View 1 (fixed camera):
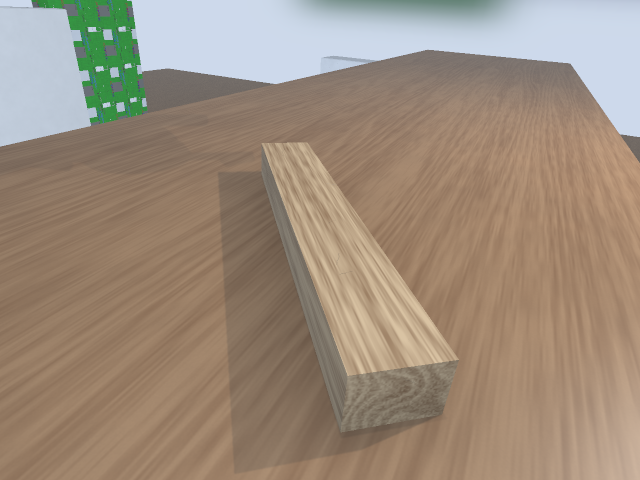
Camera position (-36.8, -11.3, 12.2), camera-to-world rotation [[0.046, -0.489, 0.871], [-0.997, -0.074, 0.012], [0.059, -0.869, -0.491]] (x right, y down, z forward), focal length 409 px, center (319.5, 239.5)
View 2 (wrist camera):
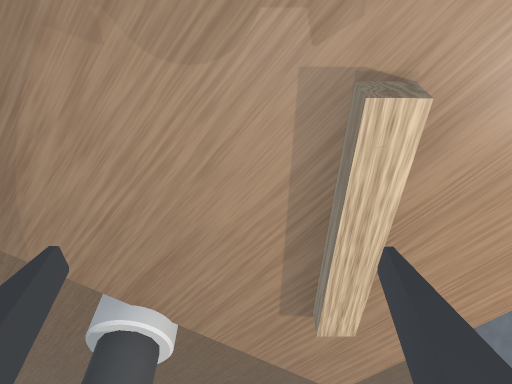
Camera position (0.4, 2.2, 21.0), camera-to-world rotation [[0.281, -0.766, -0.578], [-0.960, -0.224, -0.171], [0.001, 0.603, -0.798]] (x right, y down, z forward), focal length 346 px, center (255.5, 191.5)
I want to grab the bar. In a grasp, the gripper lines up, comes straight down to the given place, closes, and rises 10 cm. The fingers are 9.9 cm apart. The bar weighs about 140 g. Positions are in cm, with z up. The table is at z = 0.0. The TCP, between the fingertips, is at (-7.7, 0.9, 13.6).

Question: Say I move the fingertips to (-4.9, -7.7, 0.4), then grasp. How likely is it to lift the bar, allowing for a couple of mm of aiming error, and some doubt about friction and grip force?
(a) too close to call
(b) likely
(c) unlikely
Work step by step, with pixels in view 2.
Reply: Open fingertips: (305, 92) and (466, 93)
Their height above the table: 0.4 cm
Way in: clear.
The fingers overlap it by 2.3 cm from their tips.
Width at the pads: 3.7 cm
Once gripped, the pads press on it head-on.
Weight: about 140 g
Center of mass: (355, 237), 11.4 cm horizontally from the middle of where it's gripped
The pads can hold that.
Answer: b
